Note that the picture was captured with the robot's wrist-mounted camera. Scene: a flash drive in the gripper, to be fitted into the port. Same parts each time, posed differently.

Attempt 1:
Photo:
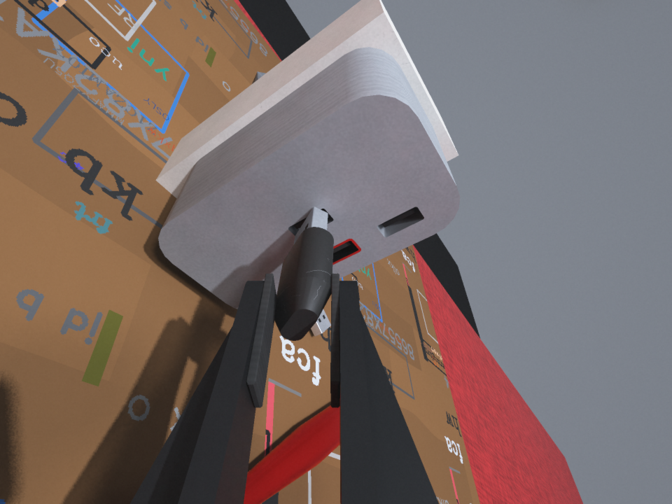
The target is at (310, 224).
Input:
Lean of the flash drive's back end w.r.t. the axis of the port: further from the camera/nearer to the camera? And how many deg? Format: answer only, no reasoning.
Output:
3 deg nearer

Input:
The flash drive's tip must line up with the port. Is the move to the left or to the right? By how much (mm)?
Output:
0 mm

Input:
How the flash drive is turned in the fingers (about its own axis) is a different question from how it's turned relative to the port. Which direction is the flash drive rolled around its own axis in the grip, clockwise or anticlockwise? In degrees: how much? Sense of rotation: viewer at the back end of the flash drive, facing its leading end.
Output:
30 deg clockwise

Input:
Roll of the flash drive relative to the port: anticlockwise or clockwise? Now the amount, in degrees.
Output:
26 deg anticlockwise

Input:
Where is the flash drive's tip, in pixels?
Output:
(311, 224)

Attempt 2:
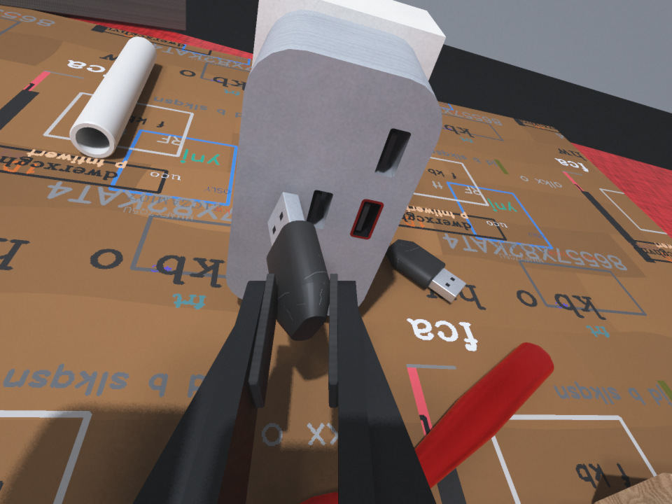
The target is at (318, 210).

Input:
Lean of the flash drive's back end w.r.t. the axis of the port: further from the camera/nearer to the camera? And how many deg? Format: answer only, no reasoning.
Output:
9 deg further

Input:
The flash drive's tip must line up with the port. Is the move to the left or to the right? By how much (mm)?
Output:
10 mm right

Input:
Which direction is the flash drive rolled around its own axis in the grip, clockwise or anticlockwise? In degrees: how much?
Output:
27 deg clockwise

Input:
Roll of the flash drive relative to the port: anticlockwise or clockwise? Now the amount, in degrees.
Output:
12 deg clockwise

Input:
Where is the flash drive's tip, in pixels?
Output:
(282, 208)

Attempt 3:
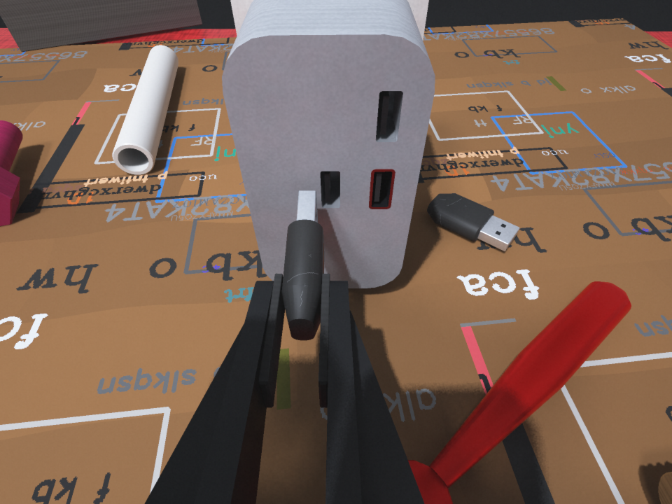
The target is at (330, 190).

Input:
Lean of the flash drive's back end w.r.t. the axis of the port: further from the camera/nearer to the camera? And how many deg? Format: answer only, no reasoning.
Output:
6 deg further

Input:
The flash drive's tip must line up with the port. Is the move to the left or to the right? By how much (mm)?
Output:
6 mm right

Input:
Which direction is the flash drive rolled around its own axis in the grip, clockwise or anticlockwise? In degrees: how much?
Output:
0 deg

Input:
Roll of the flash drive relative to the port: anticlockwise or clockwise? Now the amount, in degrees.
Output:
0 deg

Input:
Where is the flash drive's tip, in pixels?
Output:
(308, 205)

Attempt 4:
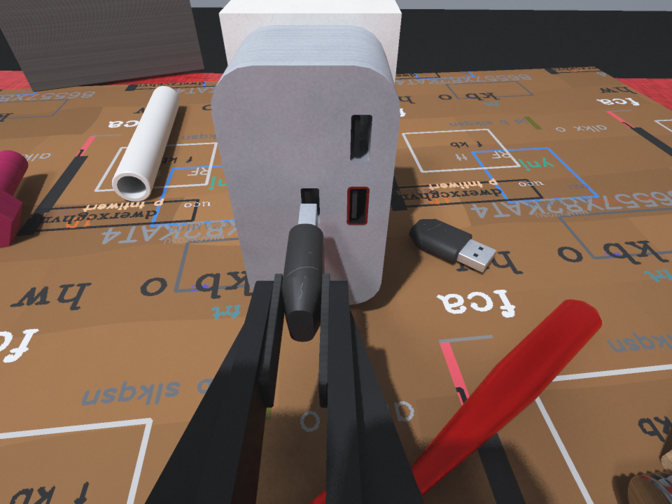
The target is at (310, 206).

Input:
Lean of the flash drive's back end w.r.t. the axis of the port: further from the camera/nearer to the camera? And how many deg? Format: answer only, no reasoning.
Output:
0 deg

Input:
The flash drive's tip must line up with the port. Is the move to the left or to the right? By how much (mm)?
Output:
0 mm

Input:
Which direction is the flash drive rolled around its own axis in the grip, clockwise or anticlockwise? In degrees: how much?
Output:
0 deg

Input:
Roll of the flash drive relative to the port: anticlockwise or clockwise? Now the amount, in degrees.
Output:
0 deg

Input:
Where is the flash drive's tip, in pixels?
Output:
(309, 220)

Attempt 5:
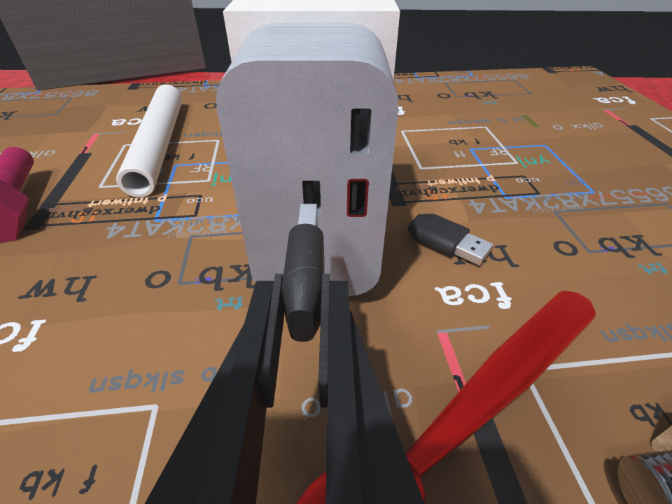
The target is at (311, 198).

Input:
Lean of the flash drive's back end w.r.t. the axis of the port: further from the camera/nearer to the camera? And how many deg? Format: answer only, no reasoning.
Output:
0 deg

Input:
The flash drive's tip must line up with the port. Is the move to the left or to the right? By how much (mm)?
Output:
0 mm

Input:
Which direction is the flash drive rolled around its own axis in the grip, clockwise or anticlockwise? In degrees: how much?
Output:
0 deg

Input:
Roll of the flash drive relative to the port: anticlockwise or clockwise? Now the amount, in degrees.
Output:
0 deg

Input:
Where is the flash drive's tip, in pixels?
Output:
(309, 221)

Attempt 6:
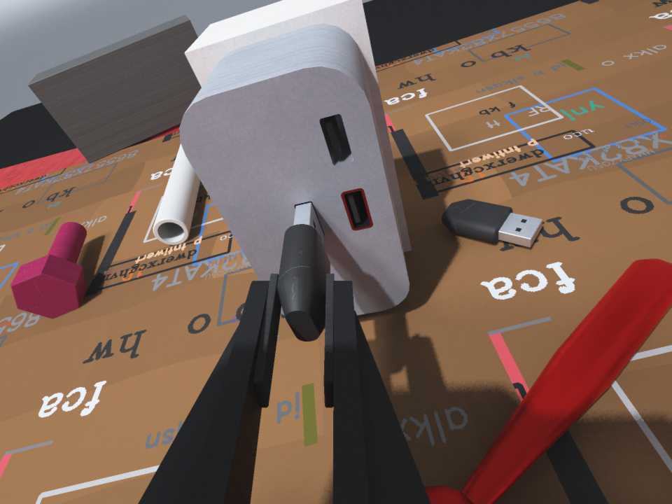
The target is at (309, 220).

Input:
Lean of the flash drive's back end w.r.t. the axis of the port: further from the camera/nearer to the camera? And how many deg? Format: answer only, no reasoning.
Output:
0 deg

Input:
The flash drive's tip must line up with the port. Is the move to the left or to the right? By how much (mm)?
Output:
0 mm

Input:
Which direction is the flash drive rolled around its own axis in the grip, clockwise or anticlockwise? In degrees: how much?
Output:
15 deg anticlockwise

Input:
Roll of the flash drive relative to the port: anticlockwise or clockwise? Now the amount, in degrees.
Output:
0 deg

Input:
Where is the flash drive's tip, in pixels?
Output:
(310, 220)

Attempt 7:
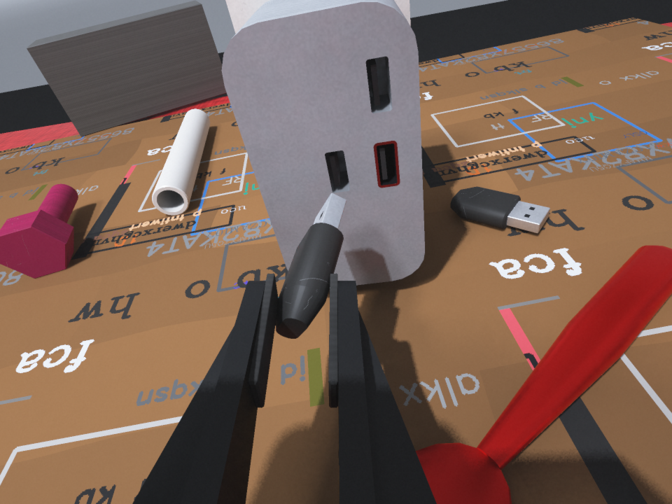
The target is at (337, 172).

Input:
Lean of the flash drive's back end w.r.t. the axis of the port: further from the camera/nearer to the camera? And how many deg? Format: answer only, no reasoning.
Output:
13 deg further

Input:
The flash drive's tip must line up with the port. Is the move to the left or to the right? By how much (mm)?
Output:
2 mm right

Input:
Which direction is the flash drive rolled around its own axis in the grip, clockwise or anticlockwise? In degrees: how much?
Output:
23 deg clockwise

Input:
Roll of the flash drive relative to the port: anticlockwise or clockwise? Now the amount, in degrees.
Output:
35 deg clockwise

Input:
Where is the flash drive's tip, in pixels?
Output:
(330, 208)

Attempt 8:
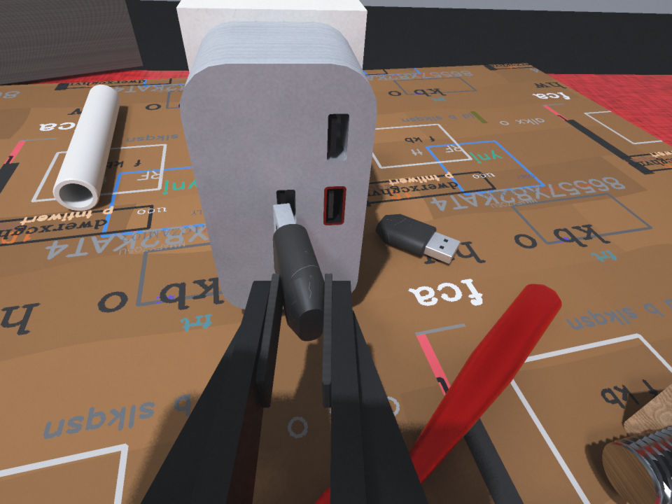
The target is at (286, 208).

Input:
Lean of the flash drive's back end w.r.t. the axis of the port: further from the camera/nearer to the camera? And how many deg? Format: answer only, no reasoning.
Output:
0 deg

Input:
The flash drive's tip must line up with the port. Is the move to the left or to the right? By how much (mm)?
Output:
2 mm right

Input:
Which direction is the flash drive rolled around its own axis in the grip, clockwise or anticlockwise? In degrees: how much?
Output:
4 deg clockwise

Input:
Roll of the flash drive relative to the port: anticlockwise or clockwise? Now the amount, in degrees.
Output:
2 deg clockwise

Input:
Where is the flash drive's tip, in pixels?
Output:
(281, 221)
